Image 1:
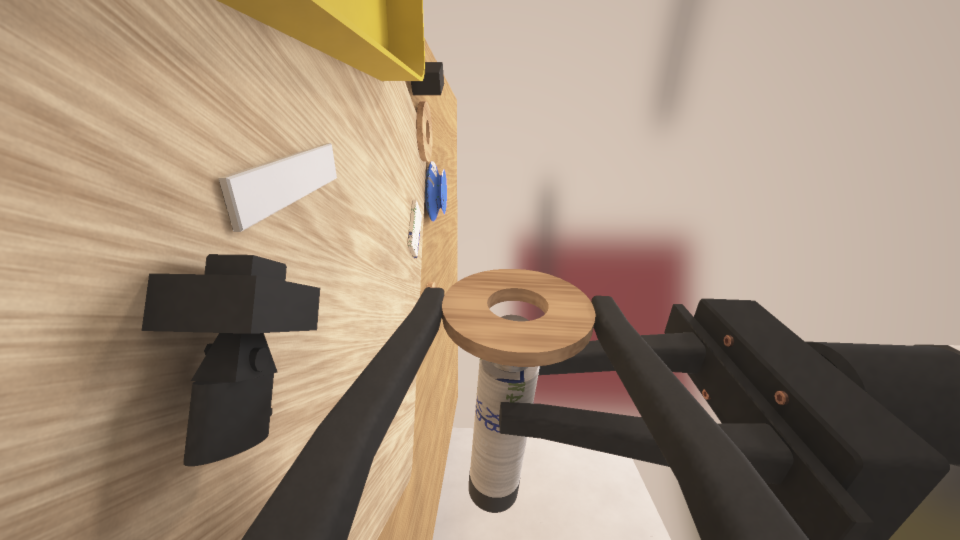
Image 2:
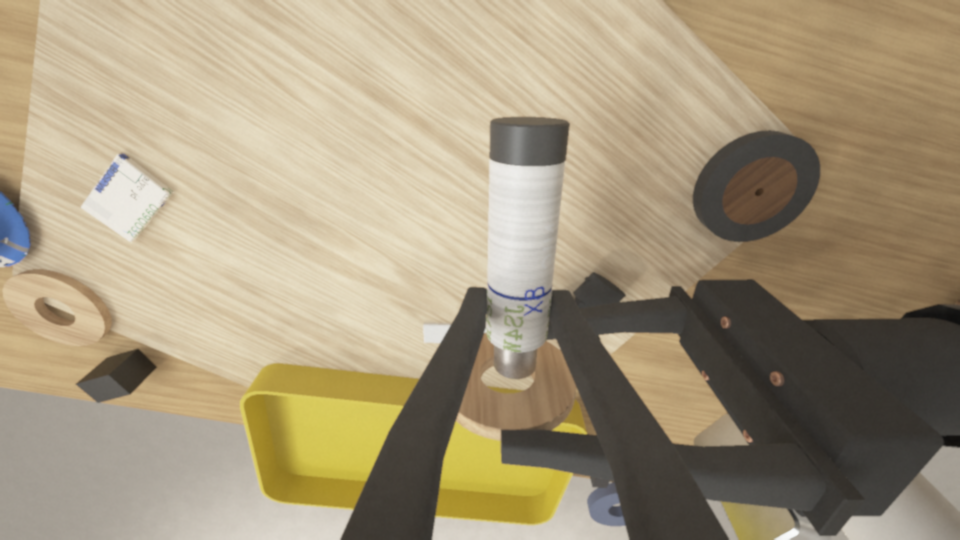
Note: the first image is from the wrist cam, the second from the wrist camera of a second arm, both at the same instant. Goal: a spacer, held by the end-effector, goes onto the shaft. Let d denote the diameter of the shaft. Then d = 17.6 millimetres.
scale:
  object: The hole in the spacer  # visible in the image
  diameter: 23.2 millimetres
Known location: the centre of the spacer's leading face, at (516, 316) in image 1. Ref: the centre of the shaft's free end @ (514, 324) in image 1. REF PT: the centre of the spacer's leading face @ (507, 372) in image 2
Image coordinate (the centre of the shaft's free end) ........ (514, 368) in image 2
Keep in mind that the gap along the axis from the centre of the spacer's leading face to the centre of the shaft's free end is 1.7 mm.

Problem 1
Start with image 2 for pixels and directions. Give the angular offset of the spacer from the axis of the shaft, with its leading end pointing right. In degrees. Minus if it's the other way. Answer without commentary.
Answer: -0.7
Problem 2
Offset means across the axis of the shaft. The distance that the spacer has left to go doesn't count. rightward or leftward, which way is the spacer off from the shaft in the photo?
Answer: leftward
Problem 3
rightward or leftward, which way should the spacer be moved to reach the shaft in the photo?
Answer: rightward
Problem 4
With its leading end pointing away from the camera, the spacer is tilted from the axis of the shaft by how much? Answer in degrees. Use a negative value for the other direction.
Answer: -2.6
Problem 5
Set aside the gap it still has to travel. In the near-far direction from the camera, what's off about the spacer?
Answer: It's too near the camera.
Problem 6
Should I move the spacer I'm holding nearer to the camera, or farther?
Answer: I should move it farther.
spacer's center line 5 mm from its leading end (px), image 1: (517, 305)
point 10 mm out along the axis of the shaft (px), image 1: (517, 302)
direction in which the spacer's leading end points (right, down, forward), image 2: [-0.01, -0.87, -0.49]
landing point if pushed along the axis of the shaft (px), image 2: (507, 369)
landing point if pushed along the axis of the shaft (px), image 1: (516, 320)
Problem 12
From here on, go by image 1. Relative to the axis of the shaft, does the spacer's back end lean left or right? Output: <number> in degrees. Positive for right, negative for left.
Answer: -2.4
